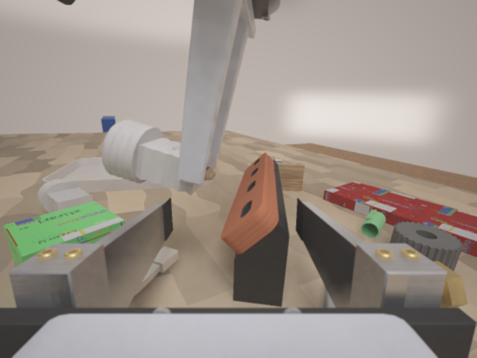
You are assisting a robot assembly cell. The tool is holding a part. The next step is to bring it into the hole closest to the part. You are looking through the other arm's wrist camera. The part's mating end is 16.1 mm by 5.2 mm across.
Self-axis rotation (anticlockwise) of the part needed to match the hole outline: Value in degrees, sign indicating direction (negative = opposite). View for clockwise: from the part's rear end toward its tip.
2.3
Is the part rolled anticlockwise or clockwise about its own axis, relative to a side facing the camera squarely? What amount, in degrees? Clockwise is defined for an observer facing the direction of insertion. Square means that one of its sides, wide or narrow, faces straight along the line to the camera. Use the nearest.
Clockwise, 21.6°
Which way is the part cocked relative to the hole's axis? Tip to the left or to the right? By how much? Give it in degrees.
Right, 28.0°
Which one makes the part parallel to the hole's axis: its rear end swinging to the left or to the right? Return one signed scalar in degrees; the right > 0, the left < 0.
28.0
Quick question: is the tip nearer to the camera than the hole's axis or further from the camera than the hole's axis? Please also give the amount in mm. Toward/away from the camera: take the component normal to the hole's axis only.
Can't tell exactly from this view: probably between 8.0 mm nearer and 3.0 mm further. A closer look or another angle would help.
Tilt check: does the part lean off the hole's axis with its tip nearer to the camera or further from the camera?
Nearer
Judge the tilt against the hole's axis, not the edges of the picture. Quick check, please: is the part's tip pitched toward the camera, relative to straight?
Yes
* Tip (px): (213, 176)
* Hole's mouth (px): (246, 208)
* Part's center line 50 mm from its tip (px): (137, 152)
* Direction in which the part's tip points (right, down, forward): [0.95, 0.30, -0.05]
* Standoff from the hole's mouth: 28.8 mm
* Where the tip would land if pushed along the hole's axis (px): (246, 209)
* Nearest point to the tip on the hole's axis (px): (214, 175)
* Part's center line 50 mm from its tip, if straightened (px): (153, 114)
